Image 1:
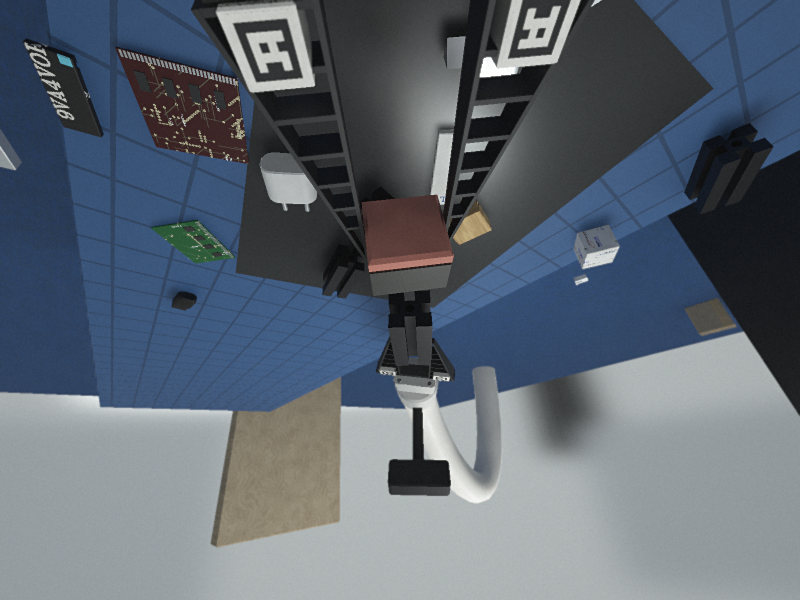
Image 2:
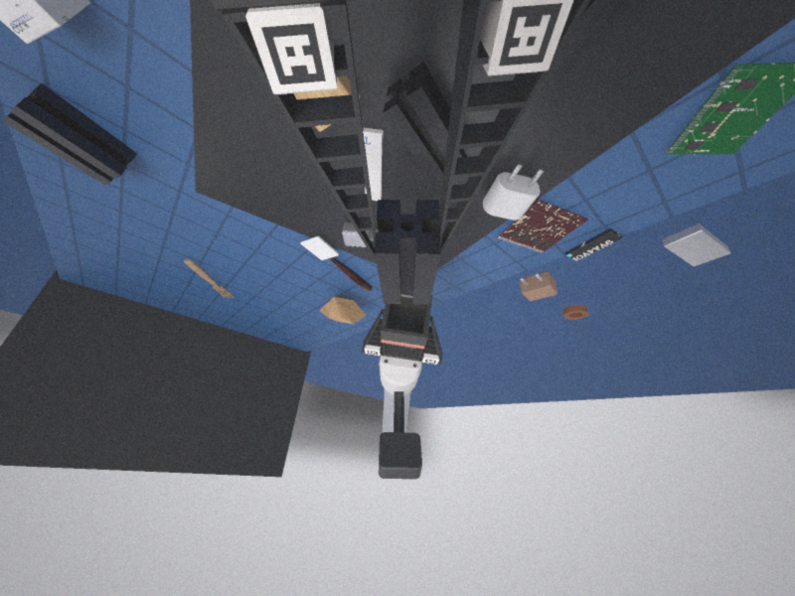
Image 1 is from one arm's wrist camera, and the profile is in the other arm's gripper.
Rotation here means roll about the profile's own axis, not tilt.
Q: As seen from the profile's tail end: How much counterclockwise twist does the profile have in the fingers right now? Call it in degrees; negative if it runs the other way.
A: -8
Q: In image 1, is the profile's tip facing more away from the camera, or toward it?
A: toward
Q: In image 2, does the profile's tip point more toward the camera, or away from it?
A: away
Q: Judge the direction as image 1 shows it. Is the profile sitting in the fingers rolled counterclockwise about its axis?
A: yes
